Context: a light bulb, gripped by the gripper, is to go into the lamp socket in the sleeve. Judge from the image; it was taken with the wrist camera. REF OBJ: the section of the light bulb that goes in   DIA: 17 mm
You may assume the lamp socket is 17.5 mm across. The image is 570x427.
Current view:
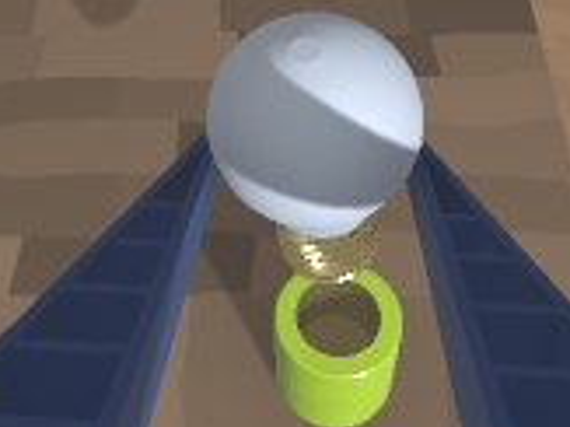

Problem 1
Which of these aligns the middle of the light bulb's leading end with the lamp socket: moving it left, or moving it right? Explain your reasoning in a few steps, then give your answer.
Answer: Leading end at (328, 243), lamp socket at (338, 316)
Gap along the axis ≈ 32.5 mm
Pushed straight in, it lands at (323, 325)
Its miss has a component of 13.7 px left
Scale that way ≈ 4.93 px/mm
Offset = 13.7 / 4.93 = 2.8 mm
Answer: right

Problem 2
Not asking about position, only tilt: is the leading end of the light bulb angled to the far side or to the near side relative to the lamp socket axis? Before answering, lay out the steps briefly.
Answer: If it were straight, the light bulb would be seen about 31° from end-on
It's seen about 29° from end-on
Its top leans 31 - 29 = 2° to the near side, so its leading end points to the far side
Answer: far side

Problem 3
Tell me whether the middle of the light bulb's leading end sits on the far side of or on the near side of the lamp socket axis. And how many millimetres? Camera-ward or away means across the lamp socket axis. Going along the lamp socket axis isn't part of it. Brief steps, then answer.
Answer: Leading end at (328, 243), lamp socket at (338, 316)
Gap along the axis ≈ 32.5 mm
Pushed straight in, it lands at (323, 325)
Its miss has a component of 10.8 px to the near side
Scale that way ≈ 4.54 px/mm
Offset = 10.8 / 4.54 = 2.4 mm
Answer: near side, 2.4 mm

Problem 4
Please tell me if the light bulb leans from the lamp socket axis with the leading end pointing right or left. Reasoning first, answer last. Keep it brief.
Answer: Leading end at (328, 243)
50 mm back along its center line: (306, 58)
If it were straight, that would be at (340, 50)
The difference has a component of 32.7 px left
At about 7.49 px/mm, that's 32.7 / 7.49 = 4.4 mm
Its top leans asin(4.4 / 50) = 5° that way, so its leading end points right
Answer: right

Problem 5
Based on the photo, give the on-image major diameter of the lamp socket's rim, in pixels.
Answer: 86 px

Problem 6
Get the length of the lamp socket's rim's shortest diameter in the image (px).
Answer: 78 px

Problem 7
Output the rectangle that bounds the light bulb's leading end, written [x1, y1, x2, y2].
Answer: [285, 205, 372, 283]

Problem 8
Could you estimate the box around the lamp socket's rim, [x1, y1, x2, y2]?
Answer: [295, 277, 381, 357]

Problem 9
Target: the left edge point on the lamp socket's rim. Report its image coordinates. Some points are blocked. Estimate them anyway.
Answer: (295, 311)

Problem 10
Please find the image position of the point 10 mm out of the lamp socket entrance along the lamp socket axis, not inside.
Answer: (340, 293)
